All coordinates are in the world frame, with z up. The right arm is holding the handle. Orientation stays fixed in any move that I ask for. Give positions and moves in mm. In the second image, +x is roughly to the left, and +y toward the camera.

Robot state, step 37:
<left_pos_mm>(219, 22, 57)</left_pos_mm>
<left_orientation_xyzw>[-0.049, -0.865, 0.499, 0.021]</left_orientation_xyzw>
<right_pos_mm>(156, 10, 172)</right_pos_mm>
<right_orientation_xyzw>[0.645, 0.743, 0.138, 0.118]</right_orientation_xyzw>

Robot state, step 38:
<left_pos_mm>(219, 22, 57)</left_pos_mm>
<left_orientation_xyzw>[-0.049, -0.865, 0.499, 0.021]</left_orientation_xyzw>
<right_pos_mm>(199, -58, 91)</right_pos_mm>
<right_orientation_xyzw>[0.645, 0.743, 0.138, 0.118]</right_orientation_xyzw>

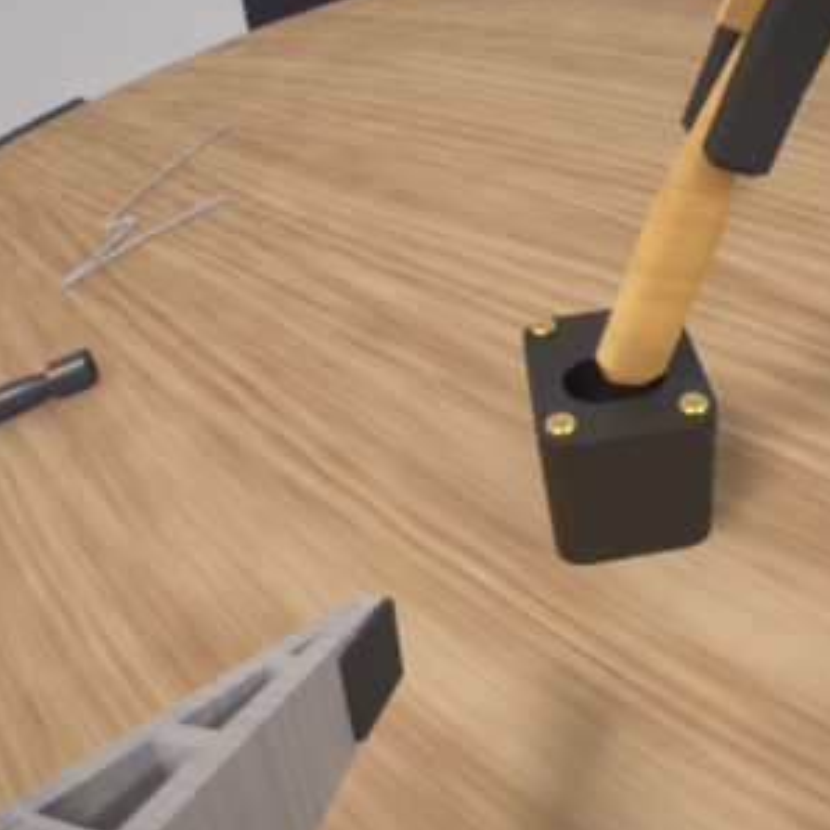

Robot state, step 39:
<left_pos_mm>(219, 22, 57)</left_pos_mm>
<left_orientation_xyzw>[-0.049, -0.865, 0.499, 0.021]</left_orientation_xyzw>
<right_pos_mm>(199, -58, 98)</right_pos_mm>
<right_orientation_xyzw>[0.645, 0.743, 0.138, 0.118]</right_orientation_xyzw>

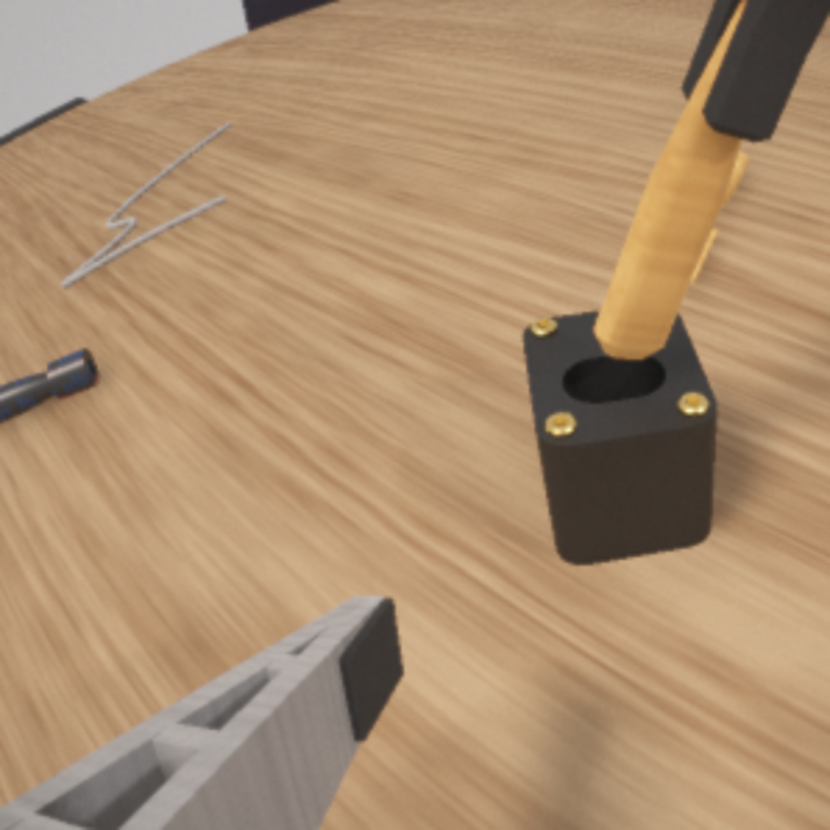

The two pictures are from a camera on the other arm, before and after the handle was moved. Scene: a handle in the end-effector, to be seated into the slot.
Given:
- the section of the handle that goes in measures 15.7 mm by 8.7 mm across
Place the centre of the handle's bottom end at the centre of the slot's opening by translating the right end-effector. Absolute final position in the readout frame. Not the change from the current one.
(201, -61, 89)
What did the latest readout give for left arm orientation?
[-0.049, -0.865, 0.499, 0.021]
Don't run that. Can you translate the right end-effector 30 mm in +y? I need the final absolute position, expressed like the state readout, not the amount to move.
(199, -28, 98)
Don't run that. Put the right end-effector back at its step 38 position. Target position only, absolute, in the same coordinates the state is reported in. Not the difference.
(199, -58, 91)
